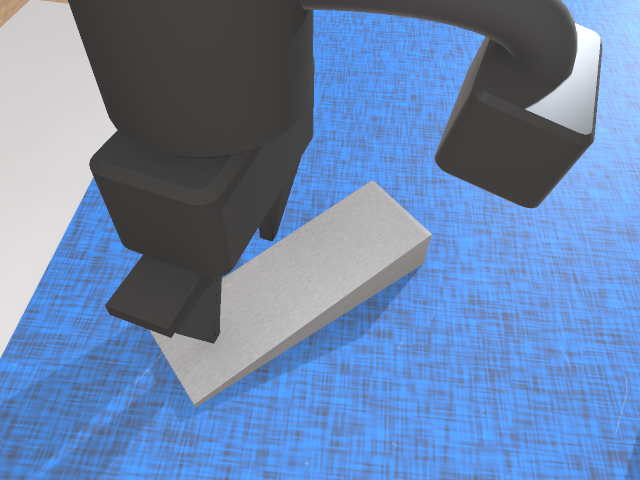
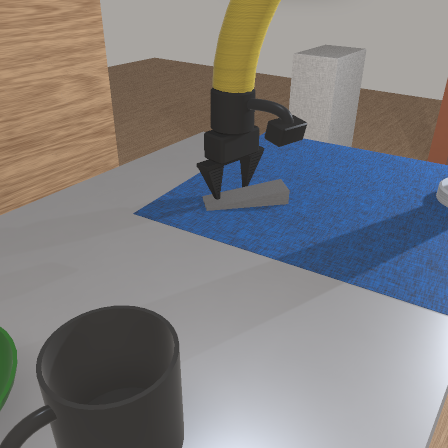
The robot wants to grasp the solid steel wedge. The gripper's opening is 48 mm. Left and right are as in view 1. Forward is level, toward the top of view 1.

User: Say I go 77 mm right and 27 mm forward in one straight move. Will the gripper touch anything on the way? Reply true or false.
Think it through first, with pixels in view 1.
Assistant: Path of the gripper's tip: [241, 281] to [418, 233]
Height above the table: 8 mm to 8 mm
After 9 mm, a finger hits the solid steel wedge at [242, 325].
Answer: true
